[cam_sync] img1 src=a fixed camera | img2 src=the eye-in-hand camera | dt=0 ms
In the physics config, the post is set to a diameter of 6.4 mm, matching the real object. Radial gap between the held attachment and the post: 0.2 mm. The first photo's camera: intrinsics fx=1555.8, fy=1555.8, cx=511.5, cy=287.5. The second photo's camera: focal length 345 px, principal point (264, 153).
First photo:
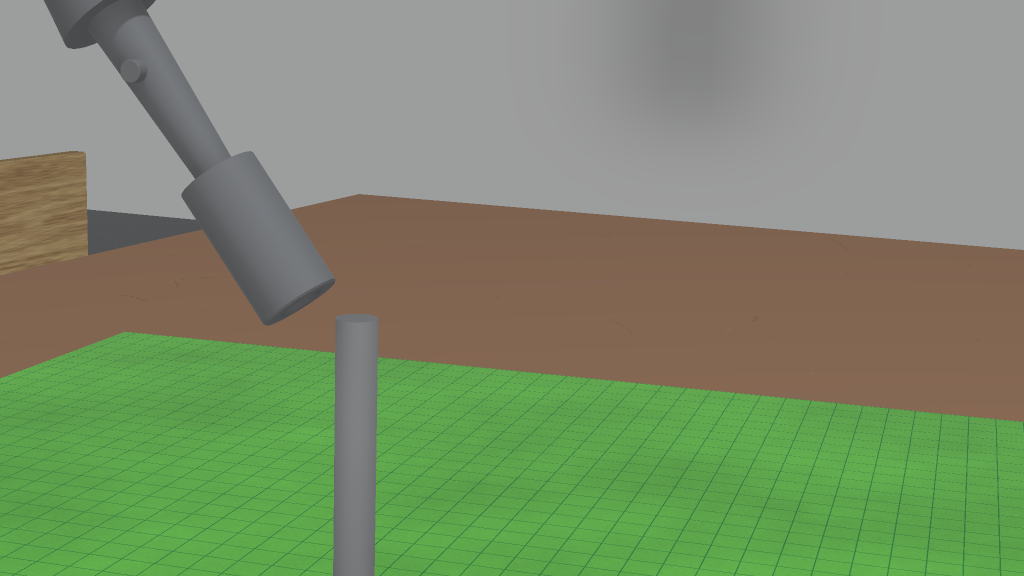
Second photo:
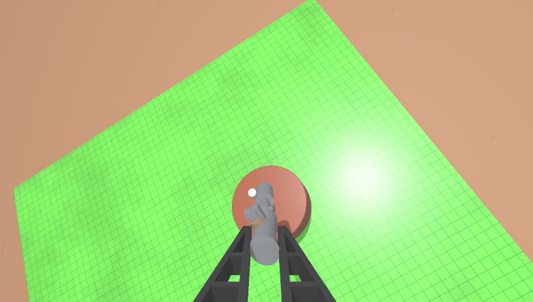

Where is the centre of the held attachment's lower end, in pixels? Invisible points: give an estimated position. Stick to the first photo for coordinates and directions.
(300, 303)
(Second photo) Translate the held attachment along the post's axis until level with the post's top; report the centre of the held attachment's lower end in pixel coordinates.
(266, 191)
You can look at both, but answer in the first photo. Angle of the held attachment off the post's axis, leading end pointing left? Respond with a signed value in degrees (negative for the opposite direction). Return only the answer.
-33
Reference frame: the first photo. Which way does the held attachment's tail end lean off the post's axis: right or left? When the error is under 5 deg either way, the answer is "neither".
Left
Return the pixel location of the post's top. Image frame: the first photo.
(357, 318)
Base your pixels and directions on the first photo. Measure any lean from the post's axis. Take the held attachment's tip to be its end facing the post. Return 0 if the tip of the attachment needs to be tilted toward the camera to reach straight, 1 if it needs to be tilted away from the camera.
1
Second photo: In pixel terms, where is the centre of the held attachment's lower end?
(264, 190)
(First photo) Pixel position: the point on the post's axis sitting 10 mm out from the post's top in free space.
(357, 252)
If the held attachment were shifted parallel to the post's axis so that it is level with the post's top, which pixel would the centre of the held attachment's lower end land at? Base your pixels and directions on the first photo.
(300, 328)
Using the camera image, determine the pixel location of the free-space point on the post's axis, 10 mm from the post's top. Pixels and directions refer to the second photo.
(247, 189)
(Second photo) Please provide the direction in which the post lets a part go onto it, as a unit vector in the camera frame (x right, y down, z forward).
[0.29, 0.33, 0.90]
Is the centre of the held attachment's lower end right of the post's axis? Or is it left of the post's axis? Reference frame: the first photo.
Left
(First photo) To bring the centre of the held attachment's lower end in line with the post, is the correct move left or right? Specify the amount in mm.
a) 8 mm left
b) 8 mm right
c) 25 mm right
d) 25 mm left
b
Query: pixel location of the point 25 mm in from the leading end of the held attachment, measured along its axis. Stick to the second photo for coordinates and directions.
(264, 203)
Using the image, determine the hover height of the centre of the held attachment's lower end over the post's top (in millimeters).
4
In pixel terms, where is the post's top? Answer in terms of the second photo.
(252, 192)
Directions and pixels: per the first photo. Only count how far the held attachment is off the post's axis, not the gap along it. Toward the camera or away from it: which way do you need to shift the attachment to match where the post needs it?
Away
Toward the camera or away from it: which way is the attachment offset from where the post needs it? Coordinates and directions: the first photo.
Toward
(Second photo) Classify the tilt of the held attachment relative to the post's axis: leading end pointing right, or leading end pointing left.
Left
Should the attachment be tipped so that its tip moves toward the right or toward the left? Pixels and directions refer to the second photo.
Its tip should move toward the right.
